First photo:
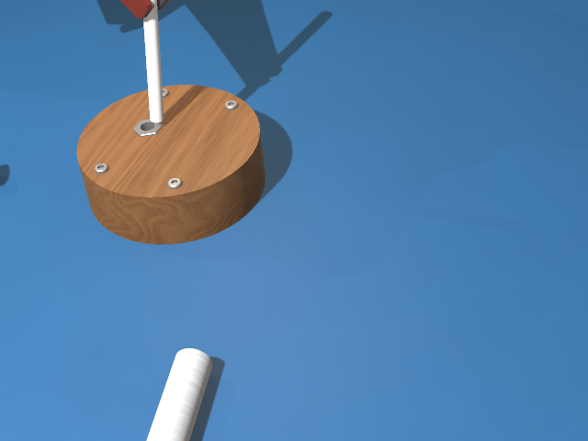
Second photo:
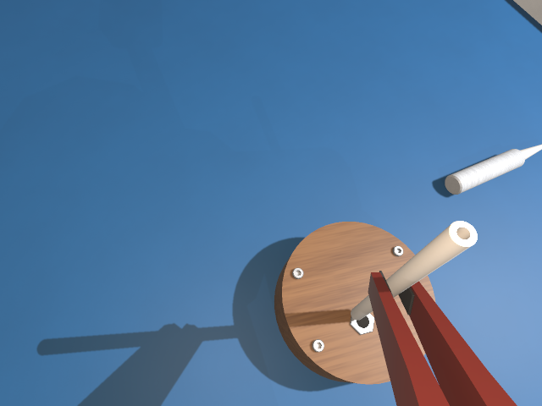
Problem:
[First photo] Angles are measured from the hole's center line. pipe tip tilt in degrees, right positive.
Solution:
-7
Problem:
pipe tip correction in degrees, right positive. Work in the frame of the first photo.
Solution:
7
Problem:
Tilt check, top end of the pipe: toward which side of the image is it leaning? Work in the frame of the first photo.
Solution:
Right
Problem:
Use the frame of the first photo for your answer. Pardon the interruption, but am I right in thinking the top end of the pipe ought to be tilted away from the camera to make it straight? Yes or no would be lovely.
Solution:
No
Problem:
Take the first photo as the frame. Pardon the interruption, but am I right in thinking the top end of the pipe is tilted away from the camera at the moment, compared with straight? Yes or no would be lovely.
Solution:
Yes
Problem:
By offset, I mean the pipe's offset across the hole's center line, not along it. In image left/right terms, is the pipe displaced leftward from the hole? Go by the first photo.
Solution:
No
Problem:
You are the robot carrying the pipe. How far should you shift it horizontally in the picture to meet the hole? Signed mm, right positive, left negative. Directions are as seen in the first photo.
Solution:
-5.3 mm
